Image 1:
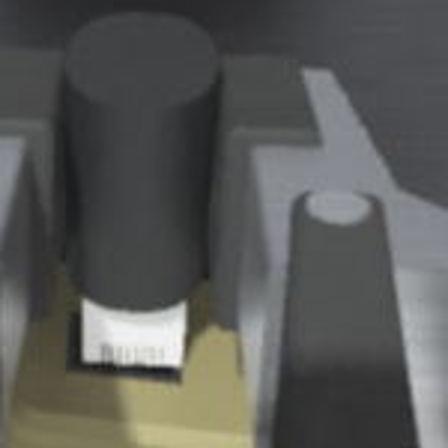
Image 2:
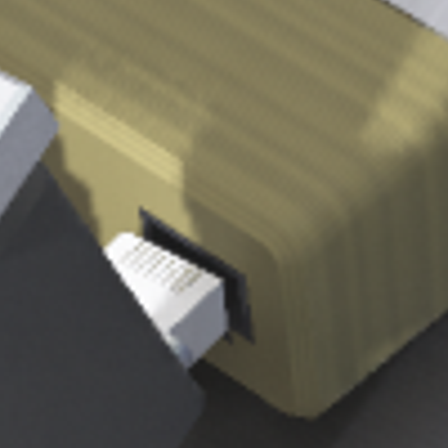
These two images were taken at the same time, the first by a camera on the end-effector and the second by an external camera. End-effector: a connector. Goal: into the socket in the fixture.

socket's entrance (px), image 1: [125, 347]
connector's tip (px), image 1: [132, 341]
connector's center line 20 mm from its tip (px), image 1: [136, 236]
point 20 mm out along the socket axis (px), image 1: [149, 240]
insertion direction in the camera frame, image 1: [-0.09, 0.71, 0.70]
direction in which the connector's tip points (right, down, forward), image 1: [0.03, 0.69, 0.72]
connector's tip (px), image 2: [177, 279]
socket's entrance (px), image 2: [197, 275]
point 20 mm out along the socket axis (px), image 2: [44, 393]
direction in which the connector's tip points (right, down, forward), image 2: [0.56, -0.65, 0.51]
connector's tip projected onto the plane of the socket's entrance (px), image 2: [191, 269]
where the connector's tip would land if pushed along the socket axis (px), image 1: [130, 350]

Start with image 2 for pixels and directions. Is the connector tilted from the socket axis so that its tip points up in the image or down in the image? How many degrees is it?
4.3° up

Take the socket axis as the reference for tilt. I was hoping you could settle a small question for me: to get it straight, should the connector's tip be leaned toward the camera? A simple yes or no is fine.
Yes

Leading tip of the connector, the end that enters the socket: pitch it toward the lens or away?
Toward the lens

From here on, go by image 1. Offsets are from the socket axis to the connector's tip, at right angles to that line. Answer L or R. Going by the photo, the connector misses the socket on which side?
R

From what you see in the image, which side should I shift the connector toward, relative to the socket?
The left

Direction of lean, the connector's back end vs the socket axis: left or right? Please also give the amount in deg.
6.6° left
